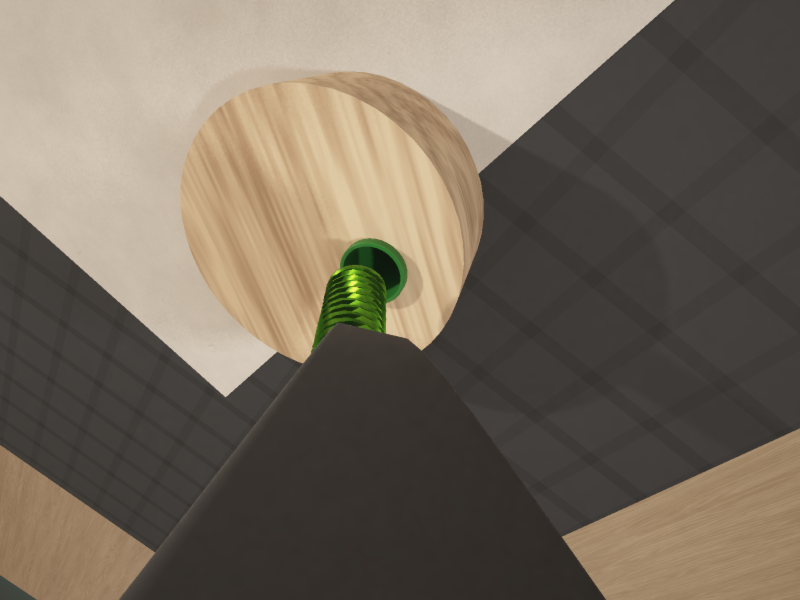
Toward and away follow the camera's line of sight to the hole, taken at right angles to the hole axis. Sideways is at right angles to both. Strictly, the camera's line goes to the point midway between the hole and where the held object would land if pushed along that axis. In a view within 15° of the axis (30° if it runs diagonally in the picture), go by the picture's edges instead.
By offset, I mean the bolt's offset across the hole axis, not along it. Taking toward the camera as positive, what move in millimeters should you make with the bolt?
-1 mm
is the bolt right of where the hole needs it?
no
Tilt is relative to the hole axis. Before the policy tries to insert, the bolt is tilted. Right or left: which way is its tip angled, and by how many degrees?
Left, 17.4 degrees
